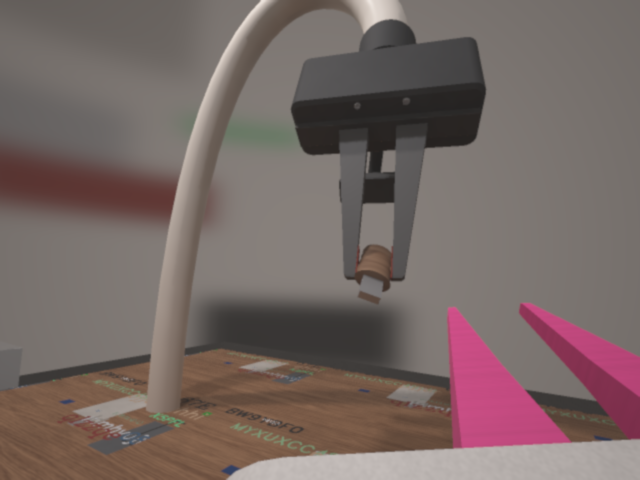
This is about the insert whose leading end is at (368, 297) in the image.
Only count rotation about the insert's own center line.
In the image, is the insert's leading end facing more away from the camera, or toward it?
toward
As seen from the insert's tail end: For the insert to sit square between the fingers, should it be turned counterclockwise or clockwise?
clockwise
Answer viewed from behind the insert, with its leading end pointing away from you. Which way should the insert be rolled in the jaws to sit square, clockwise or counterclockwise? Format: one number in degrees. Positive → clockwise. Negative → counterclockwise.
19.9
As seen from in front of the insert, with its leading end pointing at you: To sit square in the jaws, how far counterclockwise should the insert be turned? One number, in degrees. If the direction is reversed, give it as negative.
19.9
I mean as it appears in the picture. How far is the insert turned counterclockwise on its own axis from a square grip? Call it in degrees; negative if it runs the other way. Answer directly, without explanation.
-19.9
